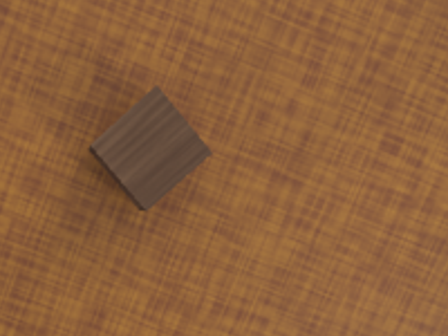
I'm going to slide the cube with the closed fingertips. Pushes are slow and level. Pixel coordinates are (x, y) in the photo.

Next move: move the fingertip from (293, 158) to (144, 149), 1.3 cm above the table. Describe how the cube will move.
It slides along with almost no turn.

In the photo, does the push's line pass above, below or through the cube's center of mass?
Through it

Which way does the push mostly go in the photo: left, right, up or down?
left
